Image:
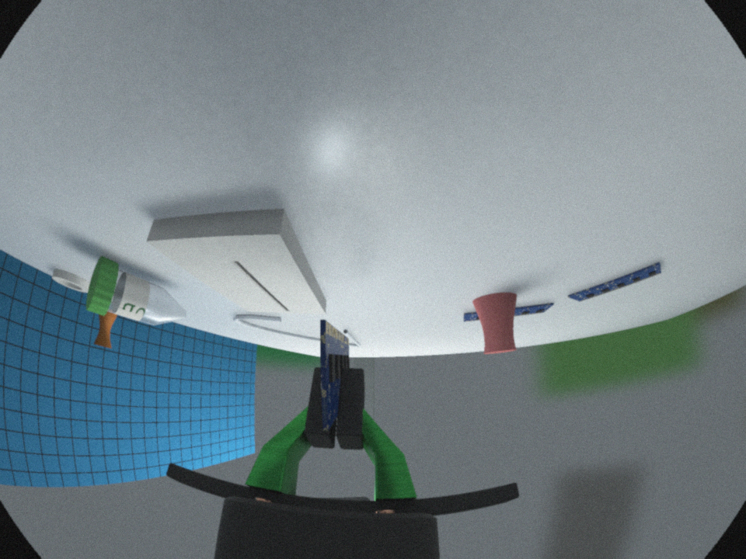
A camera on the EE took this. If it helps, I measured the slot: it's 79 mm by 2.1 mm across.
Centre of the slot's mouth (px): (267, 293)
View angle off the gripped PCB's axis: 85 degrees
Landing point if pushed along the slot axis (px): (340, 287)
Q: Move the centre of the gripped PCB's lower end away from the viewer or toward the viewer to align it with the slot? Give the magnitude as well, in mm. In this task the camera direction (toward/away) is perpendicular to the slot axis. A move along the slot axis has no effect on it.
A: 19.9 mm away
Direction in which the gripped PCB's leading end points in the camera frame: [-0.04, -0.96, 0.28]
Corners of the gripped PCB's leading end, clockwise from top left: (321, 320), (326, 320), (348, 338), (345, 338)
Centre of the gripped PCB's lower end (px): (339, 331)
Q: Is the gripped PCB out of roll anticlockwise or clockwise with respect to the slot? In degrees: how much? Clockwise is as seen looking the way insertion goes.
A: 2 degrees anticlockwise
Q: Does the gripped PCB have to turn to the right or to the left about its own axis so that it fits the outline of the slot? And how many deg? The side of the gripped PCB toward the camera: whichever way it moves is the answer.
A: 2 degrees right
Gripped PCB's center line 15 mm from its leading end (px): (339, 366)
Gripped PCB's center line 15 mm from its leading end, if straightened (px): (338, 366)
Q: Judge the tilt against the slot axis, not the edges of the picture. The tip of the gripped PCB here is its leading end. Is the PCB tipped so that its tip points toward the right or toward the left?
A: Its tip points toward the left.
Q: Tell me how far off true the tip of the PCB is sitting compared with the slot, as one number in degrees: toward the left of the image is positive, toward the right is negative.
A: 3°
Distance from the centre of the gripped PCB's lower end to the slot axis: 40.1 mm
